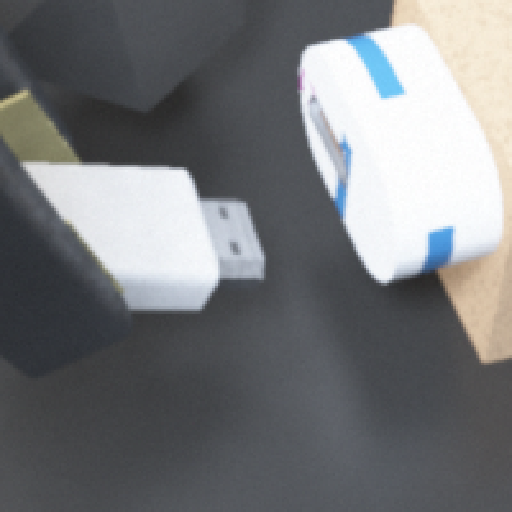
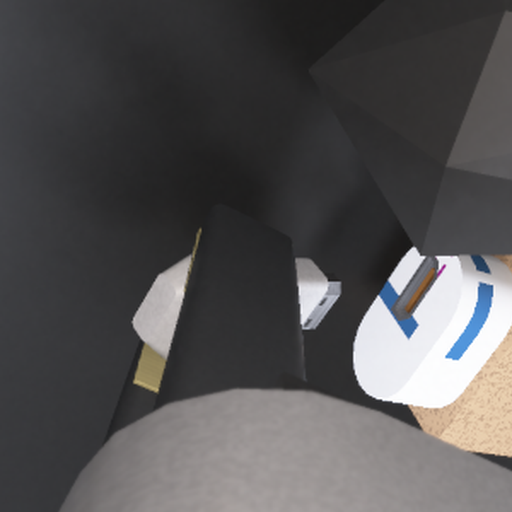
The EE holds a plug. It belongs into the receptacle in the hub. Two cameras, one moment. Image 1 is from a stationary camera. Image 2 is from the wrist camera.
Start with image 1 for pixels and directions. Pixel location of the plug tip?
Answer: (249, 240)

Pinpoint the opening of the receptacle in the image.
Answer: (328, 137)

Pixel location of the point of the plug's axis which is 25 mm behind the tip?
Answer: (89, 236)

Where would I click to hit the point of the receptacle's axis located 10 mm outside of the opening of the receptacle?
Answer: (264, 151)

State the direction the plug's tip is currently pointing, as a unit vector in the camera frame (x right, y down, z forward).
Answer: [0.91, 0.08, 0.42]

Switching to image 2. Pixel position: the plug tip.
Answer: (322, 304)

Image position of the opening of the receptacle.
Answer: (416, 289)

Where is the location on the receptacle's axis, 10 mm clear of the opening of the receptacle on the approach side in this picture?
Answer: (380, 280)

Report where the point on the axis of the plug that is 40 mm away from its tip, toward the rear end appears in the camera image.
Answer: (182, 307)

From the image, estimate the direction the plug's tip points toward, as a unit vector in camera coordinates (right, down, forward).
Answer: [0.67, -0.04, 0.74]

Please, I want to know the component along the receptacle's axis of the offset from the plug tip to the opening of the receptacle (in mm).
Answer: 16.2 mm

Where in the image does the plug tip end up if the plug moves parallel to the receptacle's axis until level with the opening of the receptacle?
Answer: (380, 318)

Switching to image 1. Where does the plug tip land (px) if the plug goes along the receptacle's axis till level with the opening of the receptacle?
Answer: (354, 215)

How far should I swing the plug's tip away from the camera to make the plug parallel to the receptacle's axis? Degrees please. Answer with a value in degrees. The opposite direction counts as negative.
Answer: -15

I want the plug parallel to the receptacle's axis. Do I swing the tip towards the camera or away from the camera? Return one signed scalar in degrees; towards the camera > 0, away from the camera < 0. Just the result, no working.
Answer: 15

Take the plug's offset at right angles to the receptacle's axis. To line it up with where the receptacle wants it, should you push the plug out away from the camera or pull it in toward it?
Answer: Push out

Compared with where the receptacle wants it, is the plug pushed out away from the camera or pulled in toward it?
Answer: Pulled in

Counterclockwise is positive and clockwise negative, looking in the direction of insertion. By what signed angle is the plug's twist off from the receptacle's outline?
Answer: -3°

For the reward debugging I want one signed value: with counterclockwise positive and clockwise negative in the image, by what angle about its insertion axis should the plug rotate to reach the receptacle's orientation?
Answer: 3°

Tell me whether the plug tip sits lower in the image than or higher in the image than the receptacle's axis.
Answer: lower

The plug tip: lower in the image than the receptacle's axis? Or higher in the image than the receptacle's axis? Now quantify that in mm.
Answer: lower, 11.9 mm

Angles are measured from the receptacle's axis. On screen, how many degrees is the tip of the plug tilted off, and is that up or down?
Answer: 13°, down

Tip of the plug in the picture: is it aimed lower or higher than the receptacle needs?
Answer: lower
